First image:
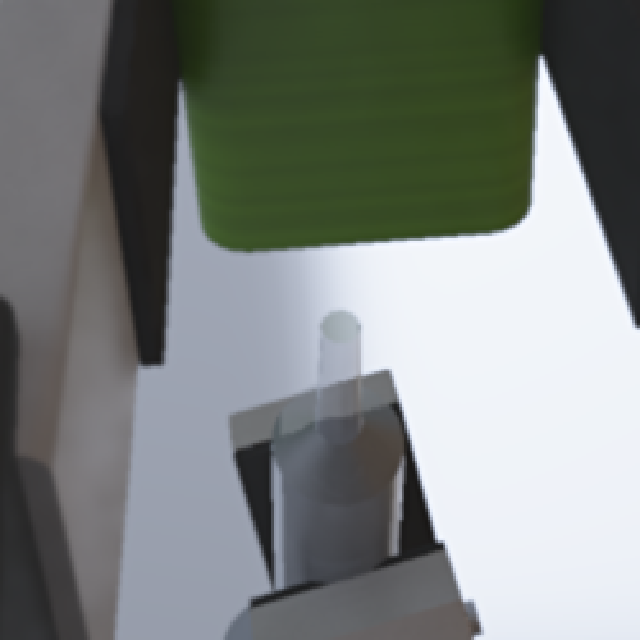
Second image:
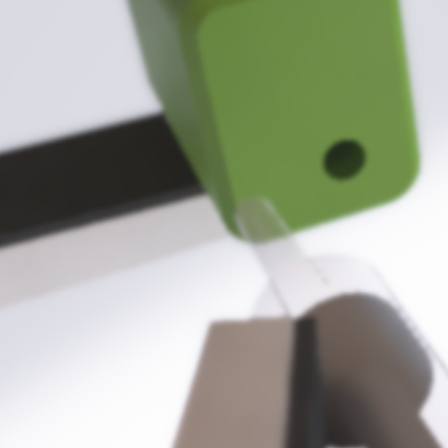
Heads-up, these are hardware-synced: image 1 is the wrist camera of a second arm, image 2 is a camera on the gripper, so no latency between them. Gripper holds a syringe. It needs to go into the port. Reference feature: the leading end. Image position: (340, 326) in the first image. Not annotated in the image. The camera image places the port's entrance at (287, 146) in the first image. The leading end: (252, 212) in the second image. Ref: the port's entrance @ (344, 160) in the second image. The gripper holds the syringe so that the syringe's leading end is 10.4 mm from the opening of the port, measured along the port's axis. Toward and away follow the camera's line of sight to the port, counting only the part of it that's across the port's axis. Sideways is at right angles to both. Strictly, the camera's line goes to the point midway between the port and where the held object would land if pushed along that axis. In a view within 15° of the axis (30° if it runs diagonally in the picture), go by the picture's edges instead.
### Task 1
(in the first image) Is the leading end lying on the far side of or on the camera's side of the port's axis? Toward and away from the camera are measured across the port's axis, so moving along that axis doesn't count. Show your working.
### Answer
The first image: leading end at (340, 326), port at (287, 146)
The second image: leading end at (252, 212), port at (344, 160)
Let g be the gap along the axis, d the offset away from the first image's camera, and s the offset to the right in the first image
s ≈ 3.7 mm
In the first image it looks 16.1 mm out along the axis: 0.71 g - 0.7 d + 0.01 s = 16.1
In the second image it looks -9.9 mm across the axis (right is positive): 0.92 d + 0.38 s = -9.9
Solving: g = 10.5 mm, d = -12.3 mm
Answer: Camera's side
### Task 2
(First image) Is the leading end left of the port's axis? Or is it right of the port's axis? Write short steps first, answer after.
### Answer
Leading end at (340, 326), port at (287, 146)
Gap along the axis ≈ 10.4 mm
Pushed straight in, it lands at (336, 246)
Its miss has a component of 41.7 px right
Scale that way ≈ 11.14 px/mm
Offset = 41.7 / 11.14 = 3.7 mm
Answer: Right
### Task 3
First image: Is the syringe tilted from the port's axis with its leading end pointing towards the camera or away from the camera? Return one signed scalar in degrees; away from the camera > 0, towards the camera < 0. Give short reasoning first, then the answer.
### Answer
Leading end at (340, 326)
30 mm back along its center line: (336, 511)
If it were straight, that would be at (352, 521)
The difference has a component of 10.8 px away from the camera
At about 9.42 px/mm, that's 10.8 / 9.42 = 1.1 mm
Its tail end leans asin(1.1 / 30) = 2° that way, so its leading end points towards the camera
Answer: -2
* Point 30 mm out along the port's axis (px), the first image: (304, 354)
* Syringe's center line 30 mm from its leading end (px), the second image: (374, 403)
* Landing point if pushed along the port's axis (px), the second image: (224, 163)
